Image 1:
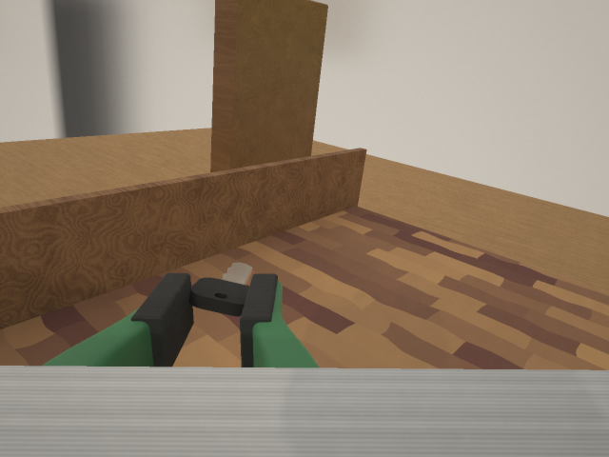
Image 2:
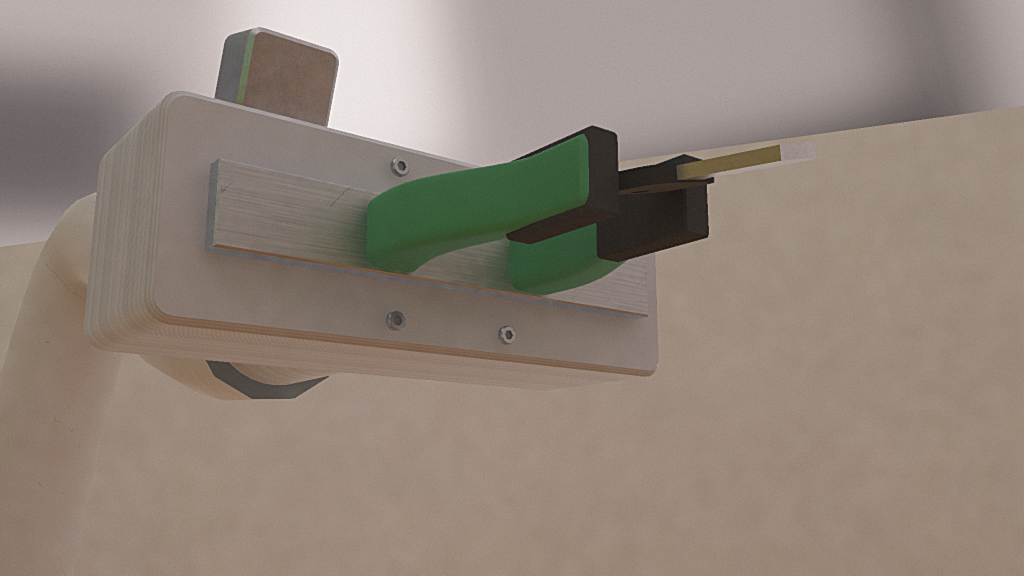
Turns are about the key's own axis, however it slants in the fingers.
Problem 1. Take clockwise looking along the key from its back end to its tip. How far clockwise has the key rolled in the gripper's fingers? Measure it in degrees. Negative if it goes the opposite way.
12

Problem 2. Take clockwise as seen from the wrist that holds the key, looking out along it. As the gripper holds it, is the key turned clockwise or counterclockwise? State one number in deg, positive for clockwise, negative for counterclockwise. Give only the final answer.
12

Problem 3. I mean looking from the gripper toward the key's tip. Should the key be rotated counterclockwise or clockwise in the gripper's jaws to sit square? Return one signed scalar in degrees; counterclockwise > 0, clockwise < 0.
12

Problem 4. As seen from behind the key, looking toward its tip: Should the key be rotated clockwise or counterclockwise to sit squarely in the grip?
Counterclockwise
